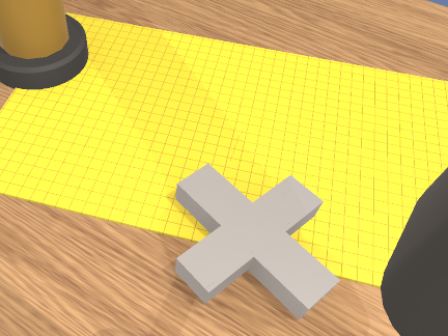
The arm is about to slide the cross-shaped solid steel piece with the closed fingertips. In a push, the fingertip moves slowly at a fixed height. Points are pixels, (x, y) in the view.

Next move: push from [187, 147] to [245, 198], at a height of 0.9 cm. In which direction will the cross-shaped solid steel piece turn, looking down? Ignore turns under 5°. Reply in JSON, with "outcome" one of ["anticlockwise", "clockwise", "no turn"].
{"outcome": "no turn"}
